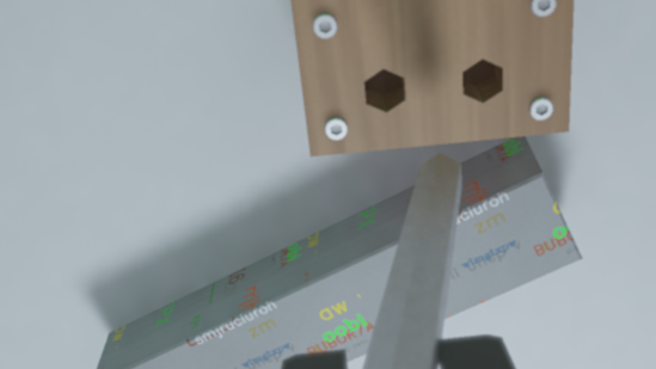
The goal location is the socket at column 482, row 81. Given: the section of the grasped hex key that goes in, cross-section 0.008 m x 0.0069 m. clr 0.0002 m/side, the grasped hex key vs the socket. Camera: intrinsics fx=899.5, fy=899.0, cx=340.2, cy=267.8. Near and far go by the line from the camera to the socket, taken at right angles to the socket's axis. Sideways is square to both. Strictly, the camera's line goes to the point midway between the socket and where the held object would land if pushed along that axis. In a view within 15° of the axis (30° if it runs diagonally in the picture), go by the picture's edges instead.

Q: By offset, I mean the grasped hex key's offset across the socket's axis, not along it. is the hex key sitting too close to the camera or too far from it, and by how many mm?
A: too far from the camera, 7.1 mm

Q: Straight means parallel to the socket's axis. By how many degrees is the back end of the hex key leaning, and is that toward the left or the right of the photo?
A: 7°, toward the left.

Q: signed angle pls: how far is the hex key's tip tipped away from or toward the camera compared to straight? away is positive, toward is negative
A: +11°

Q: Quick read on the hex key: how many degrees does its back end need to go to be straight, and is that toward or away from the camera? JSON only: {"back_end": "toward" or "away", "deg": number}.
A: {"back_end": "away", "deg": 11}

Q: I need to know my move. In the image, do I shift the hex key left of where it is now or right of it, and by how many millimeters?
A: Right of it, 12.1 mm

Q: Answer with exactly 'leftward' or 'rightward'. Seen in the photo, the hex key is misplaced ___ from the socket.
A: leftward
